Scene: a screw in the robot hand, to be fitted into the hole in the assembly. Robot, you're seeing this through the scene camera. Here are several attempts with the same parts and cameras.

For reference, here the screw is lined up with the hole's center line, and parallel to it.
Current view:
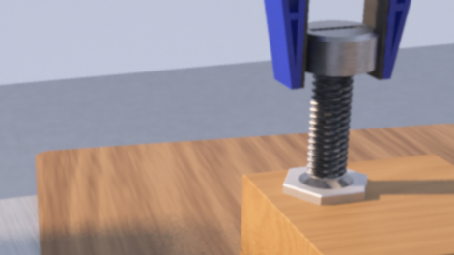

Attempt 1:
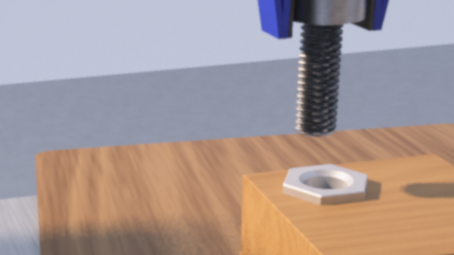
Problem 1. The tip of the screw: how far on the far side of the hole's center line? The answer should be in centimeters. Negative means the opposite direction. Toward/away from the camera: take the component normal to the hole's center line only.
-0.43
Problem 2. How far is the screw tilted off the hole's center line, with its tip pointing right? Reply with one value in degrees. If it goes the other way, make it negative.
0
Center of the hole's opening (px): (325, 179)
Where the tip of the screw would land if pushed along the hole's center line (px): (312, 182)
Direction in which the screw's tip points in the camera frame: [0.02, 0.90, 0.43]

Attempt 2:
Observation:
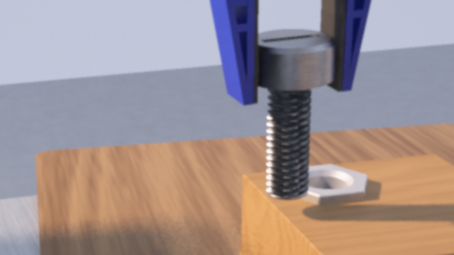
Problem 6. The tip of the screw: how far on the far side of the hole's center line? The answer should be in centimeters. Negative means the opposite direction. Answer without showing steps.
-2.68
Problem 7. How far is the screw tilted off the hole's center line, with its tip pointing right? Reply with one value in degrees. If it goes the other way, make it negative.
+1
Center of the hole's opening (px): (325, 179)
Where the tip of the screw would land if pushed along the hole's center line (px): (286, 203)
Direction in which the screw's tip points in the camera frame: [0.05, 0.90, 0.44]

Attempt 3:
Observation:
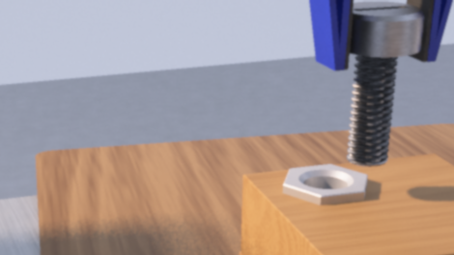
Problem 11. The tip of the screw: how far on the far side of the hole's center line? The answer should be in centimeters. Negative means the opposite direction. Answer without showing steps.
-0.39
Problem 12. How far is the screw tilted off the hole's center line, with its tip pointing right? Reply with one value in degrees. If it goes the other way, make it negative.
0
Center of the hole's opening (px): (325, 179)
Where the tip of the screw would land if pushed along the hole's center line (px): (364, 185)
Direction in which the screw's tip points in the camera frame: [0.01, 0.91, 0.42]

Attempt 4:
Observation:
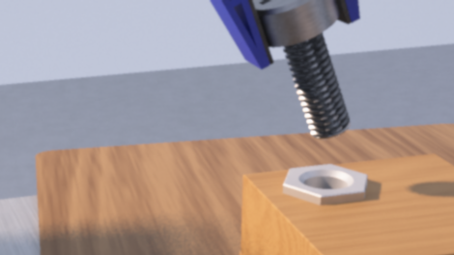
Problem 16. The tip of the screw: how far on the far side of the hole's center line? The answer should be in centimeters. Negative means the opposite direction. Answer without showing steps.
-0.18
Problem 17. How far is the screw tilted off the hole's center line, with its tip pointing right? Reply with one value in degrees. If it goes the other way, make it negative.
+19
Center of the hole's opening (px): (325, 179)
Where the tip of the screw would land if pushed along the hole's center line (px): (327, 181)
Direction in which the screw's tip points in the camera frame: [0.37, 0.79, 0.49]

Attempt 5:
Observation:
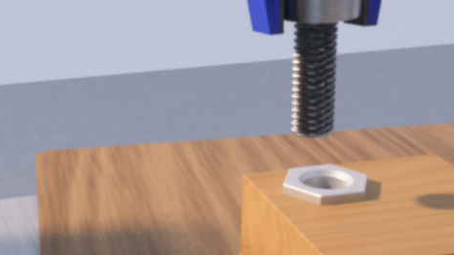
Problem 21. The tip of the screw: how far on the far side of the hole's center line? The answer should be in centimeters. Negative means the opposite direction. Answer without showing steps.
-1.56
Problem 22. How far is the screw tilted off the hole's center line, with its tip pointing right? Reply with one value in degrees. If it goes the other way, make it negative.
+1
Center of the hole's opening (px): (325, 179)
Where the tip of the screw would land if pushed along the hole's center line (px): (308, 193)
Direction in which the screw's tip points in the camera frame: [0.05, 0.90, 0.44]
